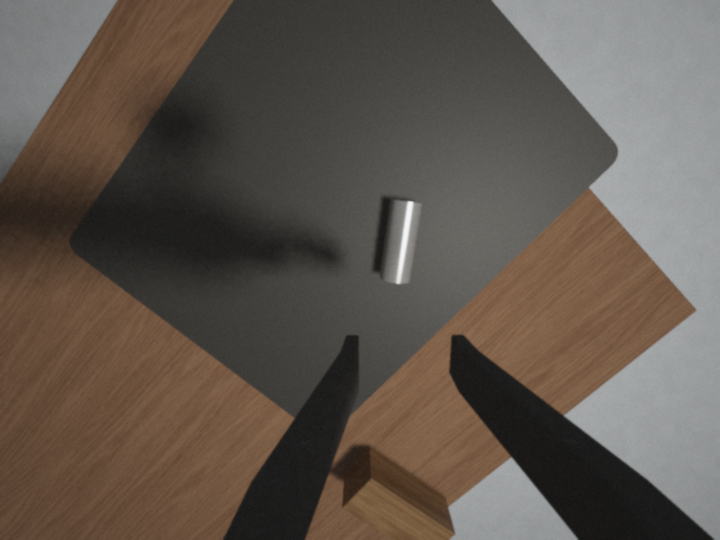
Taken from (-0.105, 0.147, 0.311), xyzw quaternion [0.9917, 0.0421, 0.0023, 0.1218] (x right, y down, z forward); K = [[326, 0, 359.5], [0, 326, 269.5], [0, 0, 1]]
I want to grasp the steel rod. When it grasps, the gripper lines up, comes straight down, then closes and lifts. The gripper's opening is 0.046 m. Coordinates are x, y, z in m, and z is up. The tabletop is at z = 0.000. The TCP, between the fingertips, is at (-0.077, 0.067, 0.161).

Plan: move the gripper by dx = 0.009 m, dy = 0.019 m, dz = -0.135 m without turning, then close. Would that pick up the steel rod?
No

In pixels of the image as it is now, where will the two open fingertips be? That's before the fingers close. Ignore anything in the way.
(371, 261) and (423, 261)

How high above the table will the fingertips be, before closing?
0.026 m

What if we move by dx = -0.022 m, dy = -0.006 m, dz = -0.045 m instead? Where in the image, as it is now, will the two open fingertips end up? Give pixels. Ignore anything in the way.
(324, 325) and (395, 325)

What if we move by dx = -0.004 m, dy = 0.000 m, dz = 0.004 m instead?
(349, 358) and (443, 357)
